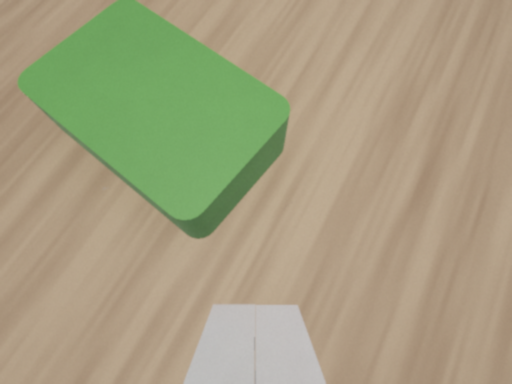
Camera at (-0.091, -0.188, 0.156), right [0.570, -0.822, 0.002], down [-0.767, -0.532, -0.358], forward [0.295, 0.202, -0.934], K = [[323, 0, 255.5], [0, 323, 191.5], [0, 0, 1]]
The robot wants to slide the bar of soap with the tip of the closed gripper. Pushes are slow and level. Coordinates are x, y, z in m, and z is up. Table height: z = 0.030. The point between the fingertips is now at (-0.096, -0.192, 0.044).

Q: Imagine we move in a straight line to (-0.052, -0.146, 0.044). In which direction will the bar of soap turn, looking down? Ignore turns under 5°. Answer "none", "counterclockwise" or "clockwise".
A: counterclockwise

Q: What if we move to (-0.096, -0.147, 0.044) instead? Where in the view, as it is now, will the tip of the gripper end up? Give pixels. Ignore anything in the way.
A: (148, 256)
